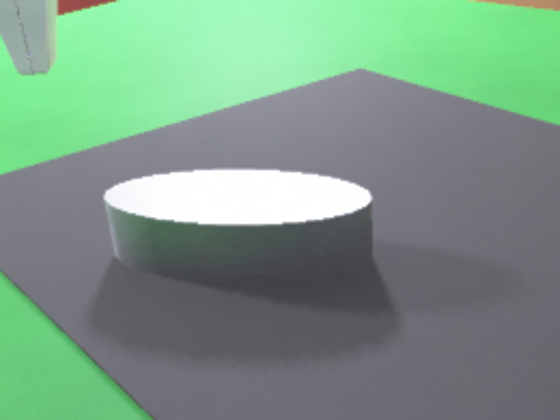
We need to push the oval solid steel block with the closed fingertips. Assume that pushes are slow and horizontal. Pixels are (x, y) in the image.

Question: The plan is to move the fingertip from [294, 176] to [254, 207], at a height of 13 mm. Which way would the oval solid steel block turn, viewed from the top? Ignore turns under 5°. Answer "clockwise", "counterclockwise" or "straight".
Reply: straight
